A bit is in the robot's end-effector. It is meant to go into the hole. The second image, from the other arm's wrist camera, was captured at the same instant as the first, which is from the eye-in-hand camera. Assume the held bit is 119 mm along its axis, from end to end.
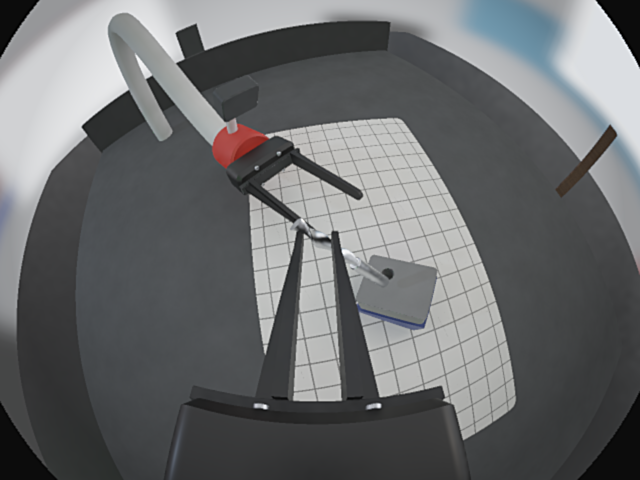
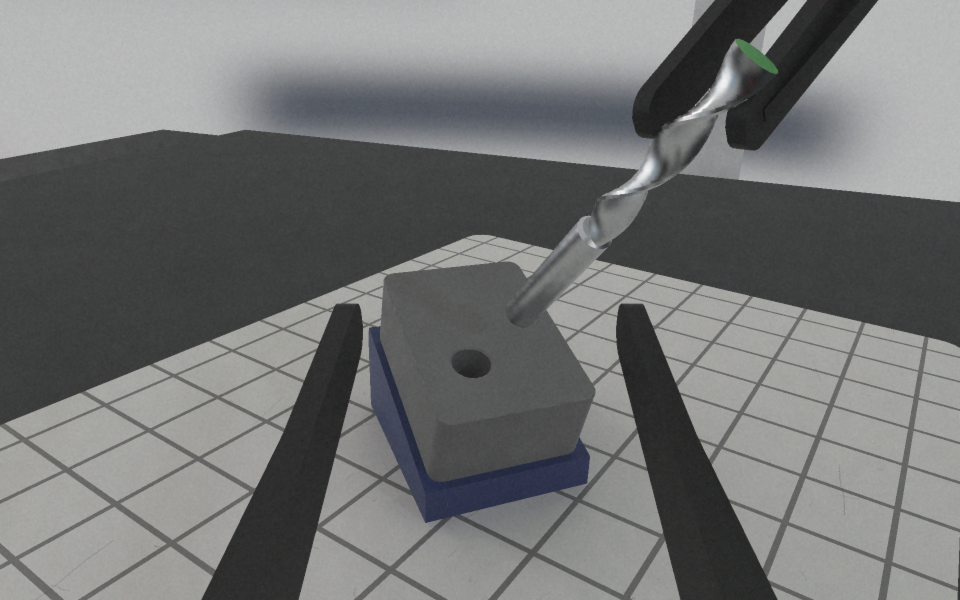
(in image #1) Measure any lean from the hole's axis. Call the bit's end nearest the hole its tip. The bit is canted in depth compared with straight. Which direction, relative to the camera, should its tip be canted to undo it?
Away from the camera

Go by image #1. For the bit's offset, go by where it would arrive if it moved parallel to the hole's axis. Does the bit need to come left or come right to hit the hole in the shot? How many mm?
Right, 4.6 mm

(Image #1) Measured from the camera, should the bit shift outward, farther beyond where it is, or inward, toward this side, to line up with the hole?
Outward

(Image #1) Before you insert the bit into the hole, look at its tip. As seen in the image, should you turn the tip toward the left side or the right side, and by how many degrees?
The left side, 23 degrees
